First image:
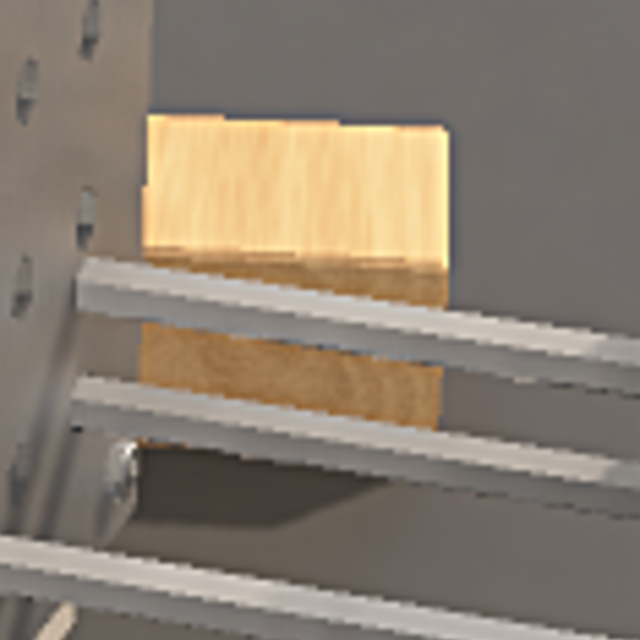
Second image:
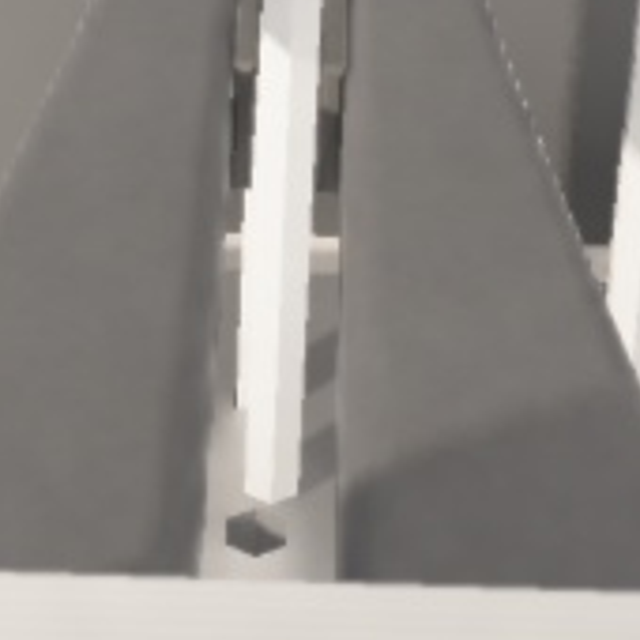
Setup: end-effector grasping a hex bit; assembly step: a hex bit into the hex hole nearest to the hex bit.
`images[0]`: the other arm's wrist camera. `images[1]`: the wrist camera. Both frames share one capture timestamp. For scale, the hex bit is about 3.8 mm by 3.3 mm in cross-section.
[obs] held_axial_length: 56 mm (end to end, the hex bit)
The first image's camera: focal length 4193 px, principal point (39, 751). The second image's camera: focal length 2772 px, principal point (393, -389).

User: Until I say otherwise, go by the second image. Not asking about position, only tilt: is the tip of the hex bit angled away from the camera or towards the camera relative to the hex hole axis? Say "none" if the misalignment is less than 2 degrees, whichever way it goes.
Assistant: none
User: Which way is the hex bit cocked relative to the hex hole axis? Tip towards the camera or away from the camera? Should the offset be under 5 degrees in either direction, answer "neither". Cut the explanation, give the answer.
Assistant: neither
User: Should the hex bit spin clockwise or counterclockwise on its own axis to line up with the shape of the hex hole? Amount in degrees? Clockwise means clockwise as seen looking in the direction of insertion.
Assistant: 0 degrees
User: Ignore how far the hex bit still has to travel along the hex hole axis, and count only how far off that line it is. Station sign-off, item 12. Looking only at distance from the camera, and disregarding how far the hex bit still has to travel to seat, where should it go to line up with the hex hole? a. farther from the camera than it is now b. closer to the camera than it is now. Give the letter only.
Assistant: b
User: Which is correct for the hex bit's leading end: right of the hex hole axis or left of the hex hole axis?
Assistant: Right
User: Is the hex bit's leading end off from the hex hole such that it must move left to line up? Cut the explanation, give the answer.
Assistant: Yes
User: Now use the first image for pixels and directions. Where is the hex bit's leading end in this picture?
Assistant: (81, 284)
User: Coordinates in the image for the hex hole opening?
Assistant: (85, 220)
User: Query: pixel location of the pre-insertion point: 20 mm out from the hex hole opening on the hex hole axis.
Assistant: (391, 265)
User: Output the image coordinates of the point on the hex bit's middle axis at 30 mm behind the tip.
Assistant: (543, 354)
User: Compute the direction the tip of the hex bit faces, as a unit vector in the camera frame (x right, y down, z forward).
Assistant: [-0.94, -0.18, 0.28]
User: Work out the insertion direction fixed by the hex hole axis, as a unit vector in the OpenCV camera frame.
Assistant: [-0.94, -0.18, 0.28]
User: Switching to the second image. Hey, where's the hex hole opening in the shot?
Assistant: (256, 532)
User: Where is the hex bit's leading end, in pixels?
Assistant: (271, 485)
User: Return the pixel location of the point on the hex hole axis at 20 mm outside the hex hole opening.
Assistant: (266, 271)
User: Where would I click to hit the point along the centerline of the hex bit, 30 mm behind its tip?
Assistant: (288, 90)
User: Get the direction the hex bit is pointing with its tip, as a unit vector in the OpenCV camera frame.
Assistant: [-0.05, 0.91, 0.41]
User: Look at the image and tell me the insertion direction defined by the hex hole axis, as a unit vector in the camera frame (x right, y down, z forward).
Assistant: [-0.05, 0.91, 0.41]
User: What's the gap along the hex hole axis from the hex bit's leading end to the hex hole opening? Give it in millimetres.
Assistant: 0 mm
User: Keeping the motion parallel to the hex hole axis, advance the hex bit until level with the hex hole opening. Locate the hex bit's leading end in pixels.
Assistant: (271, 487)
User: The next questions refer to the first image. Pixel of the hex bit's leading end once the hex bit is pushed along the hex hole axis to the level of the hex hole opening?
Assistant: (79, 283)
